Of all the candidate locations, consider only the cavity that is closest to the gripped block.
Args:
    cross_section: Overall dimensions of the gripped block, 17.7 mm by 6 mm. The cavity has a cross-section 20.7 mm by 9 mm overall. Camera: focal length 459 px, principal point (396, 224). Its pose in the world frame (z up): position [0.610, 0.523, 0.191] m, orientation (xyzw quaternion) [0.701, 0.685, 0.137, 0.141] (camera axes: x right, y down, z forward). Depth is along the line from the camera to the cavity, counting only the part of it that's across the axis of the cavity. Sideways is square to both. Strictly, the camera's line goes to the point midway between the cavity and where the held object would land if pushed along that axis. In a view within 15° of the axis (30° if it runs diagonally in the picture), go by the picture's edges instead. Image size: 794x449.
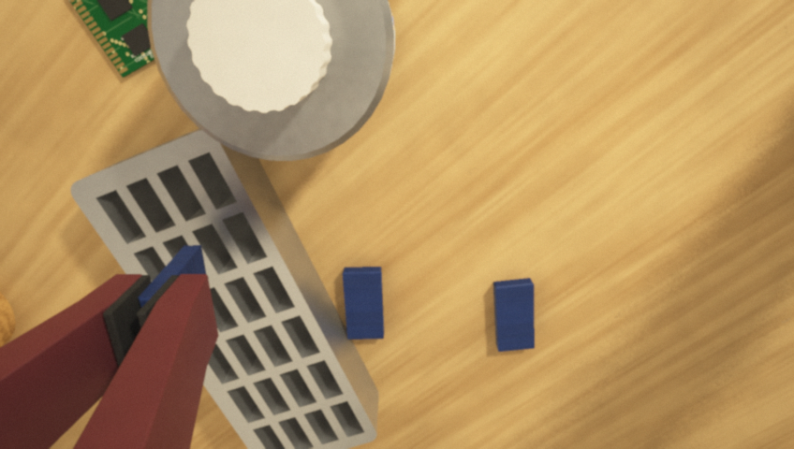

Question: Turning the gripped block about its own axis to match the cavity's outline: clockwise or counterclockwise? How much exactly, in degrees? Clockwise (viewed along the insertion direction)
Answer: 21° counterclockwise
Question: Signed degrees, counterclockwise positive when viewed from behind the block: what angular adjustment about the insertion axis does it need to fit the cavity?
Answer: +21
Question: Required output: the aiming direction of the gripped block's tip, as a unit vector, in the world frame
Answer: [0.01, -0.06, -1.00]
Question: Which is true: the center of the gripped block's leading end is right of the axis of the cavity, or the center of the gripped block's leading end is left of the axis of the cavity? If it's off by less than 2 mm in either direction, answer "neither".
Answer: neither
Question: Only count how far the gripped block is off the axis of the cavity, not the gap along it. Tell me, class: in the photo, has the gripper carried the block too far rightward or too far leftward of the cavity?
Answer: It has carried it too far leftward.
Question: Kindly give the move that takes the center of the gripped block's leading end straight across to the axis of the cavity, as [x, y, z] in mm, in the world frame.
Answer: [-0.9, 2.5, 0.0]
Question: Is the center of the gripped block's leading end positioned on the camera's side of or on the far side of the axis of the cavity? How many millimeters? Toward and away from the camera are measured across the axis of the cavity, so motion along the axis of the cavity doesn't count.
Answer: 2.3 mm to the far side
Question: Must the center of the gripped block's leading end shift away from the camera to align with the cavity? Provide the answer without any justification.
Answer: No
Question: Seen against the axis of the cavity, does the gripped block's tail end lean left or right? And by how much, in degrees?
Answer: 2° right
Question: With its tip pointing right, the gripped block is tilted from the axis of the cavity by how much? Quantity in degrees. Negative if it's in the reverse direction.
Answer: -2
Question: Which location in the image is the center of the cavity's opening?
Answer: (215, 249)
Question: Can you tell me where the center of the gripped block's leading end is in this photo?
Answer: (197, 266)
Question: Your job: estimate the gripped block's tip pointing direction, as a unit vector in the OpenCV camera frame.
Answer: [-0.06, -0.38, 0.92]
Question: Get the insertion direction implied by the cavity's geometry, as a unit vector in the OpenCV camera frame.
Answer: [0.00, -0.39, 0.92]
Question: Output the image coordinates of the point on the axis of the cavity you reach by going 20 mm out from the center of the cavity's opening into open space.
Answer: (194, 274)
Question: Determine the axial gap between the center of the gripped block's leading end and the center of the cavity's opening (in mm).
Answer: 12.0
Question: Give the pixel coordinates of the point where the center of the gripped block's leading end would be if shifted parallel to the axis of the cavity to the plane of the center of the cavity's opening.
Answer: (209, 252)
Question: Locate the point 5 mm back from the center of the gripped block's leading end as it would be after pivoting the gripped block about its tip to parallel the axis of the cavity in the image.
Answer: (191, 272)
